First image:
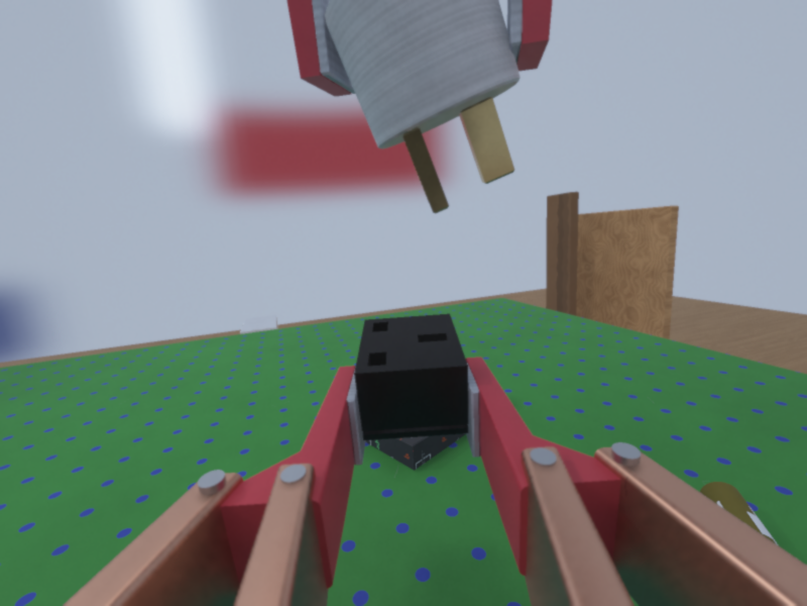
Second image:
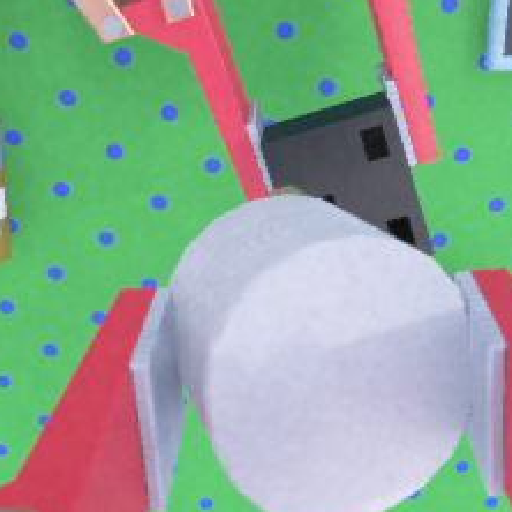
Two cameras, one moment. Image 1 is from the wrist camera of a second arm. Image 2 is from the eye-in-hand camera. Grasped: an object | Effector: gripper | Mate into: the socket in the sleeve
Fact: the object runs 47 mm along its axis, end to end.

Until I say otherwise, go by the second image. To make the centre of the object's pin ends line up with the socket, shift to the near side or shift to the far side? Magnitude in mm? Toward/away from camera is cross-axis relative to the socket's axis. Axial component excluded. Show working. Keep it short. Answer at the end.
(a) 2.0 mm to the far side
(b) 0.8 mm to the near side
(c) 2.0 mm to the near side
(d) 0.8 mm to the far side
The second image: tip at x=249, y=279, socket at x=348, y=200
The first image: tip at x=471, y=190, socket at x=408, y=339
Let g be the gap along the axis, d the offset away from the second image's camera, and s the offset to the right in the second image
s ≈ -19.5 mm
In the second image it looks 10.8 mm out along the axis: 0.28 g + 0.94 d + 0.18 s = 10.8
In the first image it looks 37.8 mm out along the axis: 0.89 g + 0.43 d + 0.13 s = 37.8
Solving: g = 44.3 mm, d = 2.0 mm
Final answer: c

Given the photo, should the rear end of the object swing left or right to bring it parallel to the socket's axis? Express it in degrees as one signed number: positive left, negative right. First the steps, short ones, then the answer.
Tip at x=249, y=279
30 mm back along its center line: x=304, y=337
If it were straight, that would be at x=235, y=357
The difference has a component of 68.3 px right
At about 7.01 px/mm, that's 68.3 / 7.01 = 9.7 mm
Its rear end leans asin(9.7 / 30) = 19° that way, so its tip points left
Final answer: 19
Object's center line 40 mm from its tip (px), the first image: x=411, y=22
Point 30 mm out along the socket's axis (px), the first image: x=402, y=245
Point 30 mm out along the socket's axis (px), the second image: x=355, y=243
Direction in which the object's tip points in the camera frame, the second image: [-0.30, -0.13, 0.94]
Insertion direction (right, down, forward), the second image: [0.02, -0.22, 0.97]
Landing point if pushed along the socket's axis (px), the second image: x=262, y=208
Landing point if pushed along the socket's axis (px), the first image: x=471, y=340
